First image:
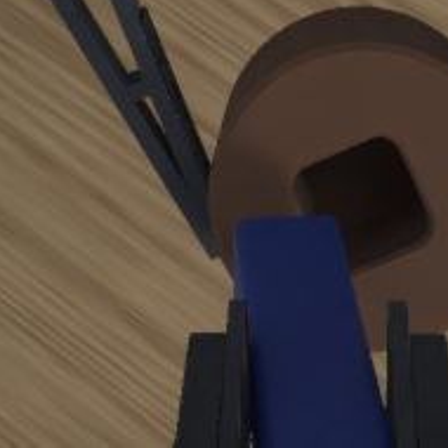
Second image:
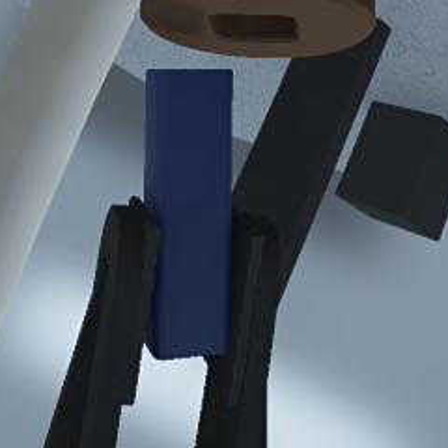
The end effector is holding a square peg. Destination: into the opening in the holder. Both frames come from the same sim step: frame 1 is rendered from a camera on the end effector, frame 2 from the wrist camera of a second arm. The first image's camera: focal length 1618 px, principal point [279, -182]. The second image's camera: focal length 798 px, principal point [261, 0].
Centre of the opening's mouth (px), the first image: [361, 206]
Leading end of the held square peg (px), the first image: [285, 262]
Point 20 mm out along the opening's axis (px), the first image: [366, 258]
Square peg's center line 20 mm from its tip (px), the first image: [304, 364]
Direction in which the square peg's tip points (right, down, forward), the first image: [-0.09, -0.26, 0.96]
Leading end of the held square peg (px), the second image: [188, 69]
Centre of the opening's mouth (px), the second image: [253, 29]
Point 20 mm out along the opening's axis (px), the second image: [247, 155]
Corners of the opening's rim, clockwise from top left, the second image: [205, 15], [294, 16], [296, 42], [215, 40]
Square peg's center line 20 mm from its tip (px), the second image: [186, 197]
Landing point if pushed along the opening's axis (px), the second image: [191, 29]
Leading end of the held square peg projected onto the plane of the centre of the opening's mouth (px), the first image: [286, 244]
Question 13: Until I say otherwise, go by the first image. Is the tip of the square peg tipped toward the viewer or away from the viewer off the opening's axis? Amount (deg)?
13° toward
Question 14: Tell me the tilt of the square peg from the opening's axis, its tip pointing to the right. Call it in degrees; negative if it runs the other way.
-6
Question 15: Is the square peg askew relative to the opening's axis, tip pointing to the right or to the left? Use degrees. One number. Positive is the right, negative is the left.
-6
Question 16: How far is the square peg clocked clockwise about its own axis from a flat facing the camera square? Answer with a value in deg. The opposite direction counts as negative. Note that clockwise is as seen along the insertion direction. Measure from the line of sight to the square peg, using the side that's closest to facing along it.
+10
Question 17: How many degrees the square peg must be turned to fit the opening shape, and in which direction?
24° counterclockwise
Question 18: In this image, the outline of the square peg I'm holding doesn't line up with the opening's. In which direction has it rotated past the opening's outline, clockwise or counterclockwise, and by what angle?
Clockwise, 24°.
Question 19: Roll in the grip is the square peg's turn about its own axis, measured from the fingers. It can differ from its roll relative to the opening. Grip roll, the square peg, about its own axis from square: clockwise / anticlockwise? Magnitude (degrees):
1° clockwise
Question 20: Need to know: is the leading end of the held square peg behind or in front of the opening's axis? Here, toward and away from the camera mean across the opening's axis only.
Behind
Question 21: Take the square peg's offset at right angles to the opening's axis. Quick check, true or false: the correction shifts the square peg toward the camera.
True
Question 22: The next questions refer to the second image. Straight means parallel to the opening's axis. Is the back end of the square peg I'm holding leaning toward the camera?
No.
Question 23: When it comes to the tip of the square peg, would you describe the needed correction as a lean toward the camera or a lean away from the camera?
Away
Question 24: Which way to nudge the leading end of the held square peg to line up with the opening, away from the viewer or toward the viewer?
Toward
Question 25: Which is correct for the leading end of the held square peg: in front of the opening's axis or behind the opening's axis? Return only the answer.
Behind
